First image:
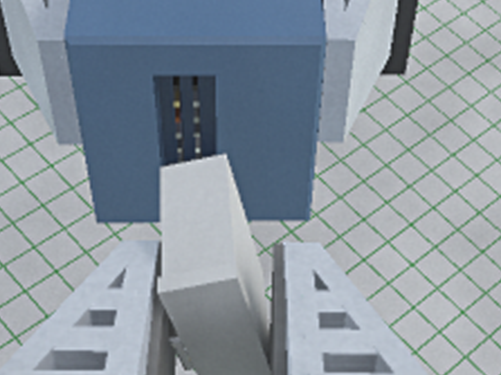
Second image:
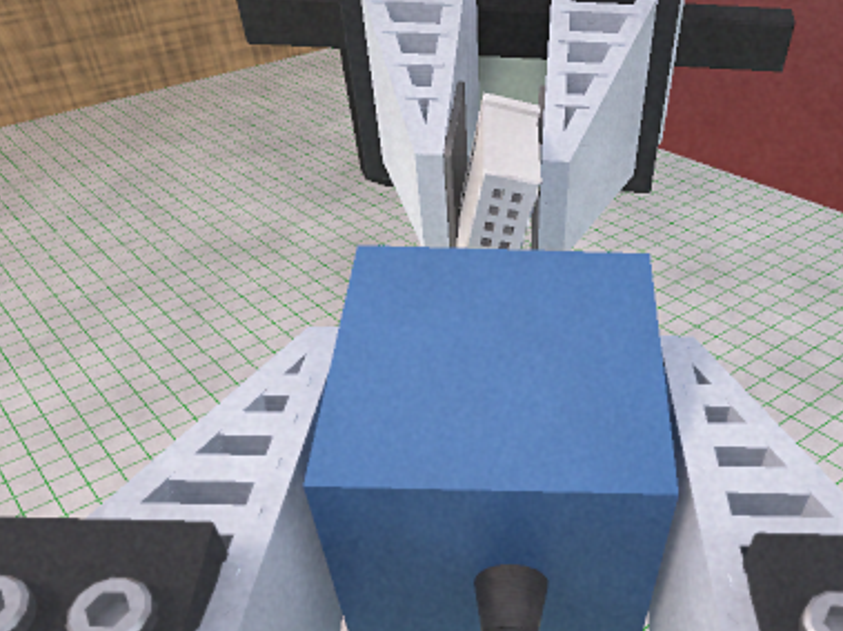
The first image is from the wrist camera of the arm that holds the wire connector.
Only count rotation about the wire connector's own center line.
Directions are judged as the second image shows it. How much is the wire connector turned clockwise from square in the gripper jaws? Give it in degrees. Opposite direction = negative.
13
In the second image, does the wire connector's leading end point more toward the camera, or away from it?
toward
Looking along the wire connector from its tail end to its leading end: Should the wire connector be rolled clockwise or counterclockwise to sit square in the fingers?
clockwise
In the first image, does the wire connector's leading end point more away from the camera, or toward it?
away
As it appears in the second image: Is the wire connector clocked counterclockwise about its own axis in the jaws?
no
